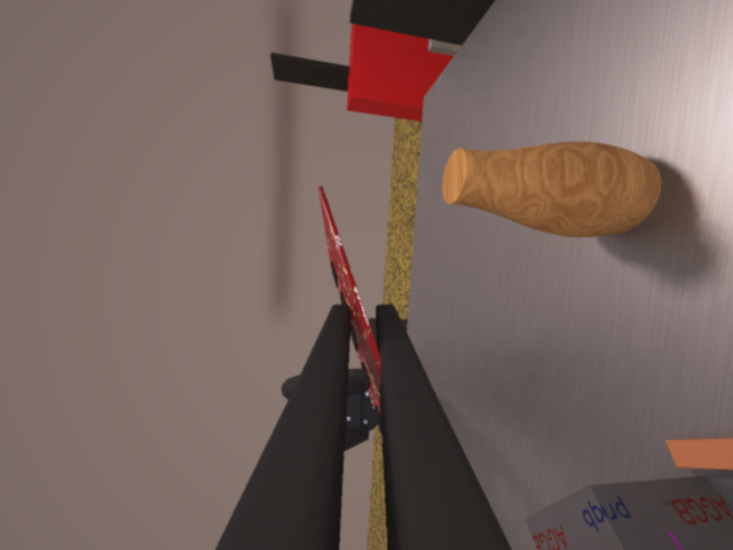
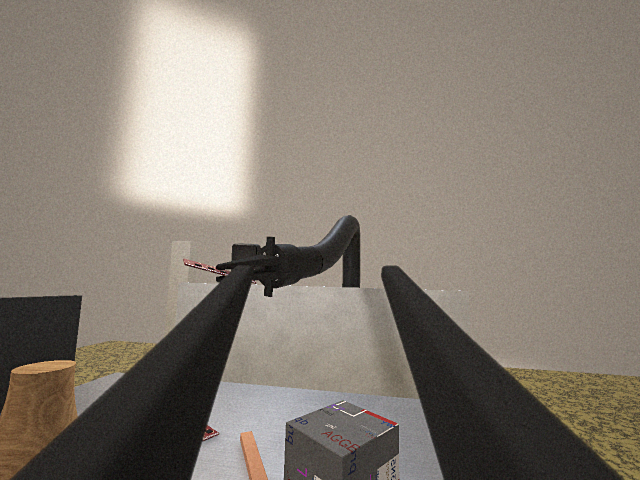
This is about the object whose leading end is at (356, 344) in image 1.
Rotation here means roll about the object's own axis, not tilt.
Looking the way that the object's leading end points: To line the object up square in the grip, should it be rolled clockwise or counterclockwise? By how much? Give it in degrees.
clockwise, 17°
